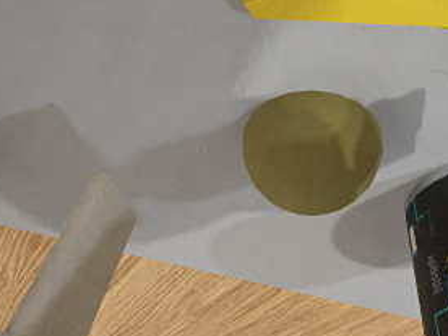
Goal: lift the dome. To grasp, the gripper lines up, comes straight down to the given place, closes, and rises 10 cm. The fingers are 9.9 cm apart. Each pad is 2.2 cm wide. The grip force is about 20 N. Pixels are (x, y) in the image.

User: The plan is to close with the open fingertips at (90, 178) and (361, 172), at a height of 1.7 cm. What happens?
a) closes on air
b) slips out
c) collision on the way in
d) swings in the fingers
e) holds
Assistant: c
